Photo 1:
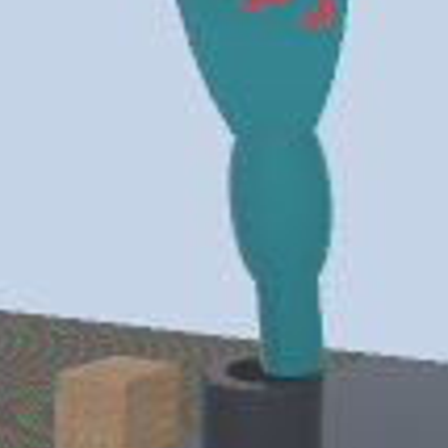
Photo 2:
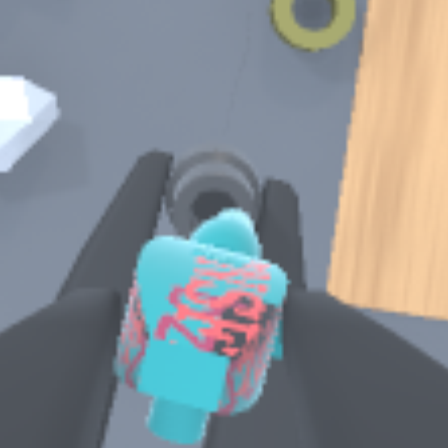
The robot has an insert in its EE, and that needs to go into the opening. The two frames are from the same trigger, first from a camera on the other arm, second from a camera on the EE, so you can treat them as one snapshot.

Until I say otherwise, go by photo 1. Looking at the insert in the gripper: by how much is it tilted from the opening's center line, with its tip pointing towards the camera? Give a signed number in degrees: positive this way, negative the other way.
-1

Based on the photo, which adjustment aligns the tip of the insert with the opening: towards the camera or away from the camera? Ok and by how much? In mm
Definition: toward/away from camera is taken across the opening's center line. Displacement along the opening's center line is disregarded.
Away, 1.3 mm

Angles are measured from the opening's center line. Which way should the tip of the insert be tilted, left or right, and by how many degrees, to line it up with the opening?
Left, 5 degrees

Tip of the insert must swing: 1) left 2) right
1

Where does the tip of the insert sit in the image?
(294, 365)

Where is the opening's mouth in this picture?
(262, 370)

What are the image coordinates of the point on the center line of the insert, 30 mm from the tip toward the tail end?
(270, 79)

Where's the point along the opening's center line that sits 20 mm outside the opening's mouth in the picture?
(265, 182)

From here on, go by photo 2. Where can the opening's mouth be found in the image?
(214, 215)

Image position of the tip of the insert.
(232, 229)

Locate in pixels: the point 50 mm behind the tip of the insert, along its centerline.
(198, 327)

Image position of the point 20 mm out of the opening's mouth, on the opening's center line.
(215, 245)

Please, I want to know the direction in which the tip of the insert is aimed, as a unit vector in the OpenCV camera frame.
[0.09, -0.01, 1.00]

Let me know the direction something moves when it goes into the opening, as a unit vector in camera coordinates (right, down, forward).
[-0.01, -0.01, 1.00]

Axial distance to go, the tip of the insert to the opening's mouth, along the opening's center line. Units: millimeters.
1.0 mm

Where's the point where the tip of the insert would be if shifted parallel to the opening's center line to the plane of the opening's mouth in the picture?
(232, 228)

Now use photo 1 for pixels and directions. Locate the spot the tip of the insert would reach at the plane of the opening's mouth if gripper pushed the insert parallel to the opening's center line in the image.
(293, 374)

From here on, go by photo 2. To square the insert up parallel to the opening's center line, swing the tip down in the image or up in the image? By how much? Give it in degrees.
0°

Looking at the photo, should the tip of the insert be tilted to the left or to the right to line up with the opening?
To the left.

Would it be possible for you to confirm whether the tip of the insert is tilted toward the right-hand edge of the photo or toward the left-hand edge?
It is tilted toward the right-hand edge.
